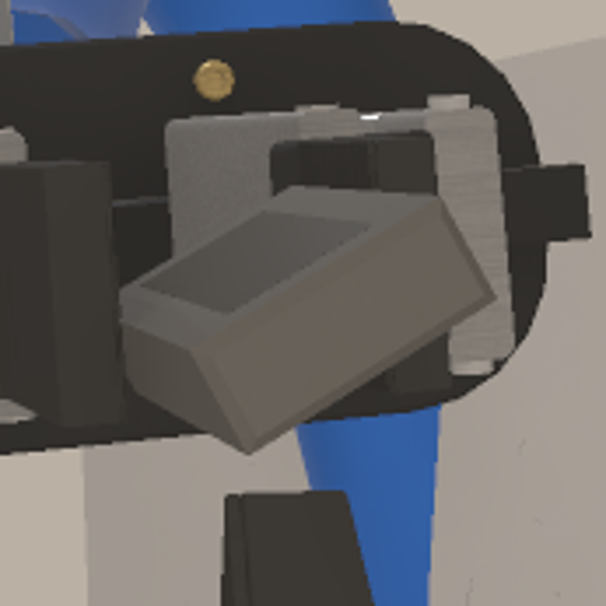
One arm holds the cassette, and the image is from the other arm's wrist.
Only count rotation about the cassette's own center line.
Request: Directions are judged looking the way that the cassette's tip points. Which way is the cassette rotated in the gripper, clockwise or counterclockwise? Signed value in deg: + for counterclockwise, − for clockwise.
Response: -25
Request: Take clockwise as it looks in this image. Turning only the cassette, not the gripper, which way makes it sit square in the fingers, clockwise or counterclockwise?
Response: Clockwise
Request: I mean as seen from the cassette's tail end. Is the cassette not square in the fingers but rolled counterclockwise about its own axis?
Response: No
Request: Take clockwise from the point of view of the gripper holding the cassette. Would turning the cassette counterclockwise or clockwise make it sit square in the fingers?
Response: Counterclockwise
